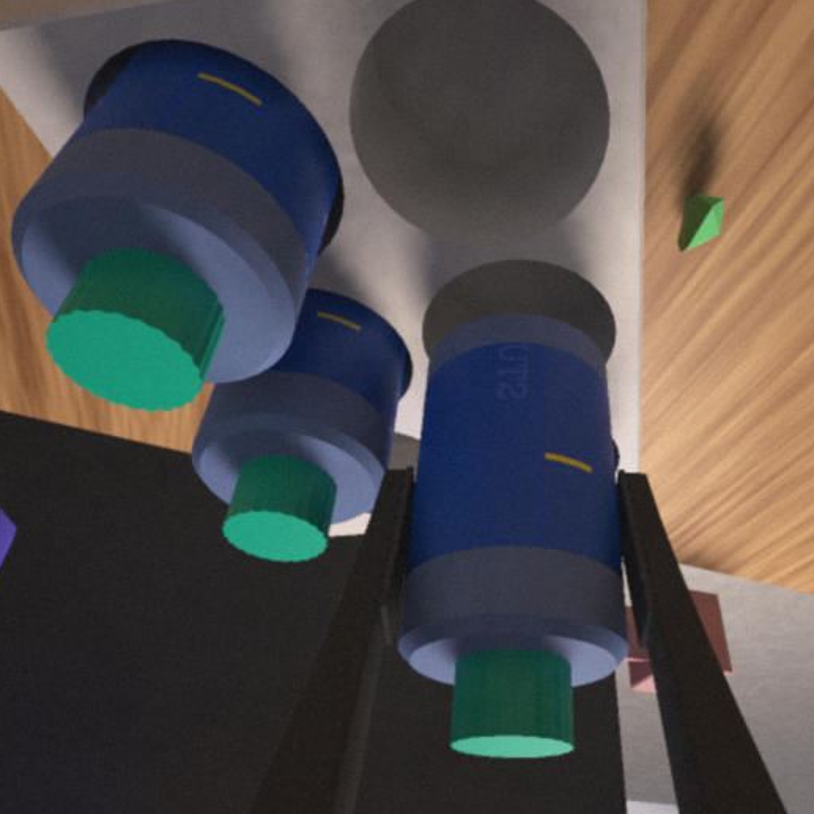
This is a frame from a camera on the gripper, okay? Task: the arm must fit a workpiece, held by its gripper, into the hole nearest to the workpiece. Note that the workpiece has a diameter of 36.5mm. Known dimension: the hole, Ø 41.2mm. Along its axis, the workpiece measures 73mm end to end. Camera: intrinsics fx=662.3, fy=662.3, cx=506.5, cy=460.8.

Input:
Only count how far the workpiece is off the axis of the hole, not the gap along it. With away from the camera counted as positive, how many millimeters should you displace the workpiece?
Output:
-1.0 mm

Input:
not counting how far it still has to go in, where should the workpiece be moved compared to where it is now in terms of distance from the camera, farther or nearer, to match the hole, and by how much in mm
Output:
nearer, 1.0 mm

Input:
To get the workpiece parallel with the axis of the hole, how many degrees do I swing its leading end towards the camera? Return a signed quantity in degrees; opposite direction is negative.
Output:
-4

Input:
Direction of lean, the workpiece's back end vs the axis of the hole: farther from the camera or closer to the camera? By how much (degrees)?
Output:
4 deg farther

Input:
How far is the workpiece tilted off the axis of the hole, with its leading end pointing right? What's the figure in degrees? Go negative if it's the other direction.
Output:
0
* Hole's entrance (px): x=518, y=340
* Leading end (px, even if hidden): x=517, y=370
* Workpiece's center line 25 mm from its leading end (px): x=515, y=473
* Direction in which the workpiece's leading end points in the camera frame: [0.02, -0.84, 0.54]
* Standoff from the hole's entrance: 7.8 mm
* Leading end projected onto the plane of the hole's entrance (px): x=517, y=343
